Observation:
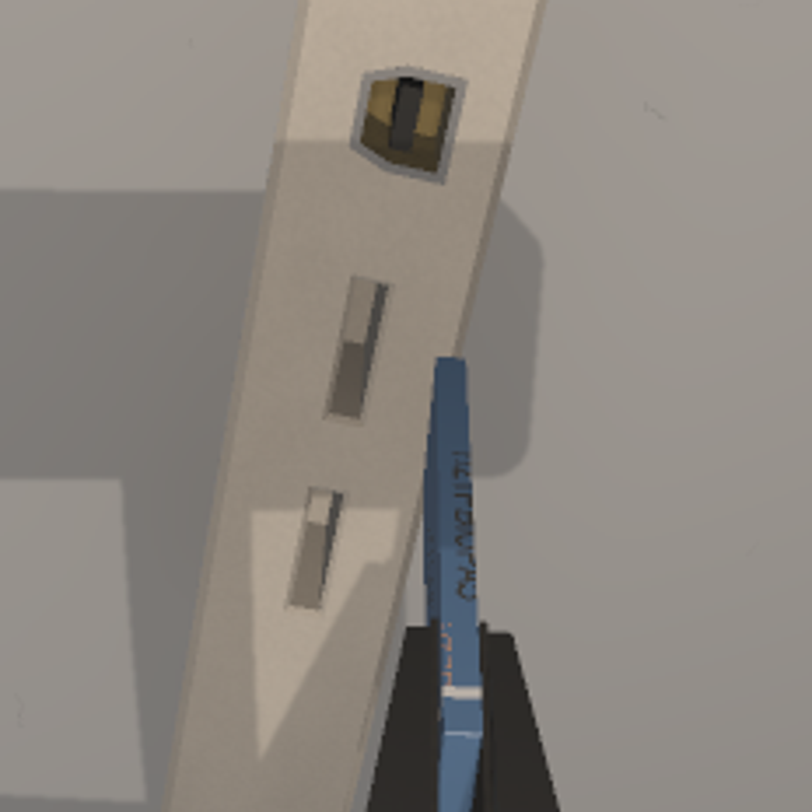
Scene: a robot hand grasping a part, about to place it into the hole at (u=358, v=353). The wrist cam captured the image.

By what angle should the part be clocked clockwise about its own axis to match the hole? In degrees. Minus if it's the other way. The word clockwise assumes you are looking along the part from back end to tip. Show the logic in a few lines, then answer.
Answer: Across its tip, its midline runs from (429, 418) to (458, 420)
Matched to the hole, that would run from (429, 416) to (458, 422)
So it's rolled about 7° counterclockwise
Final answer: +7
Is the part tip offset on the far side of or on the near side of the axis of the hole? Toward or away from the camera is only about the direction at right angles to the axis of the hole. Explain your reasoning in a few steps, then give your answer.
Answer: Tip at (444, 419), hole at (358, 353)
Gap along the axis ≈ 9.6 mm
Pushed straight in, it lands at (442, 379)
Its miss has a component of 24.1 px to the far side
Scale that way ≈ 8.66 px/mm
Offset = 24.1 / 8.66 = 2.8 mm
Final answer: far side
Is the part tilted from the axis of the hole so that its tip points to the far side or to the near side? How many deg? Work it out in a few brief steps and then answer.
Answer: If it were straight, the part would be seen about 26° from end-on
It's seen about 35° from end-on
Its back end leans 35 - 26 = 9° to the far side, so its tip points to the near side
Final answer: 9° to the near side
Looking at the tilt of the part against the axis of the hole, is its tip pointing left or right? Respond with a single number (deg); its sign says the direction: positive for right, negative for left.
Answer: 0
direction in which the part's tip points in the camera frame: [-0.07, -0.66, 0.75]
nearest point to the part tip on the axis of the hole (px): (355, 392)
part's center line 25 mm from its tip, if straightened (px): (448, 543)
